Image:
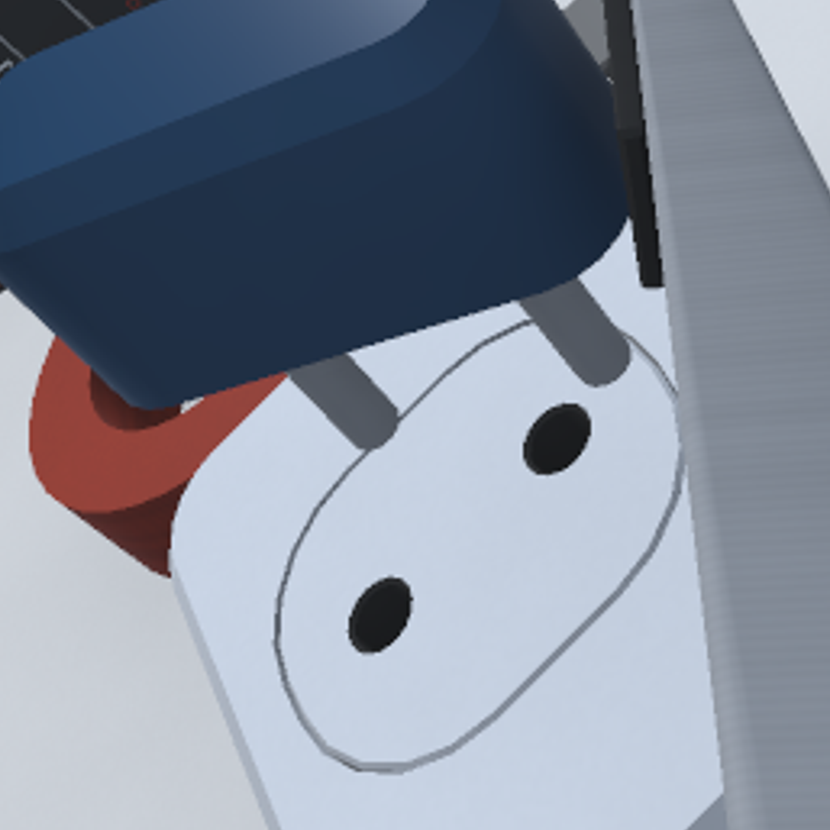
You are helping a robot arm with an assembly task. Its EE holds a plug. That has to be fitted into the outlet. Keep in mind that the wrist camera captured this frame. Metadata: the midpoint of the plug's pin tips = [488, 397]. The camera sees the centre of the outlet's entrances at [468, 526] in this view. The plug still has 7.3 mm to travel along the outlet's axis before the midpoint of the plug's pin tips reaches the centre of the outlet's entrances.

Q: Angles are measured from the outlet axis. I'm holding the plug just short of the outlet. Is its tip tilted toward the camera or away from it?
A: Away from the camera.

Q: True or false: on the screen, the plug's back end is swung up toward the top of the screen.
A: True

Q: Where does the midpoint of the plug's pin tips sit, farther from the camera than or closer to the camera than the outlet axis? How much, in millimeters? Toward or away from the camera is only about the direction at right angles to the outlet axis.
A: Closer, 1.2 mm

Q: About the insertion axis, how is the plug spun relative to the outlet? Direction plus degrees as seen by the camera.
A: CW 32°

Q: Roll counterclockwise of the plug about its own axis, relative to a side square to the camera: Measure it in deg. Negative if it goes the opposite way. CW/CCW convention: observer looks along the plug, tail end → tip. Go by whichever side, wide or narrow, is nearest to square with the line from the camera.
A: -33

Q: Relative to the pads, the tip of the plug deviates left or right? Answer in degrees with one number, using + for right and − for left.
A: 19

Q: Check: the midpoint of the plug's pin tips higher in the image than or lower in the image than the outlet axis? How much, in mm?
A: Higher, 8.2 mm

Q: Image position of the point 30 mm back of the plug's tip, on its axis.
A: [273, 147]

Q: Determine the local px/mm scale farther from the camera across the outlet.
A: 9.1

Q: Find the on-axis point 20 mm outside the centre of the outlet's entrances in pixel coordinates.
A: [301, 383]

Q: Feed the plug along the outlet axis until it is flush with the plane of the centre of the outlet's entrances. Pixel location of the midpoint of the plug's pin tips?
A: [545, 449]

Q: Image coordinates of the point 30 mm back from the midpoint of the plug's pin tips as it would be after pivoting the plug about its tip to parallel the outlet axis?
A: [225, 156]

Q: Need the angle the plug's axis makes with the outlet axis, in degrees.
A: 8°
